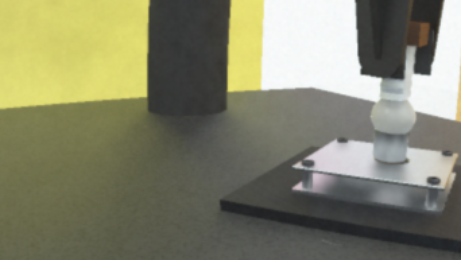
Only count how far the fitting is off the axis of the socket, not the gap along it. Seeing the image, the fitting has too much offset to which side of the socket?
The left
